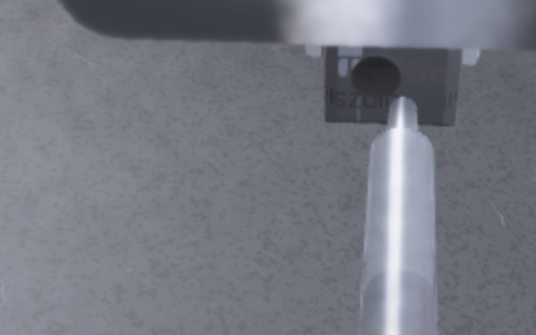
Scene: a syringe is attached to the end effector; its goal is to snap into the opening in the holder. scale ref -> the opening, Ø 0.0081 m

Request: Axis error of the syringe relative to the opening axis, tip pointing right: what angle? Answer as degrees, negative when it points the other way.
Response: 0.9
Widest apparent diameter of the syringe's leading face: 26 px
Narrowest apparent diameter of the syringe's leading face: 22 px
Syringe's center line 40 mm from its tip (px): (399, 287)
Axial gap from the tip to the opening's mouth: 8.4 mm
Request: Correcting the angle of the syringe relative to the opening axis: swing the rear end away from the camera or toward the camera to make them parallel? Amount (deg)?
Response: Away, 1.4°
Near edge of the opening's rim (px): (375, 56)
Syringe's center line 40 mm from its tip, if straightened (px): (403, 292)
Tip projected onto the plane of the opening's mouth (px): (402, 78)
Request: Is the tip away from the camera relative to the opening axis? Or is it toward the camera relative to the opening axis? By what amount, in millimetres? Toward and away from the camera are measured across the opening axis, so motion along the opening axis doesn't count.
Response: 0.0 mm
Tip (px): (402, 108)
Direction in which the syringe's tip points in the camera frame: [0.02, -0.59, 0.81]
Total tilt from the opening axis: 1.6°
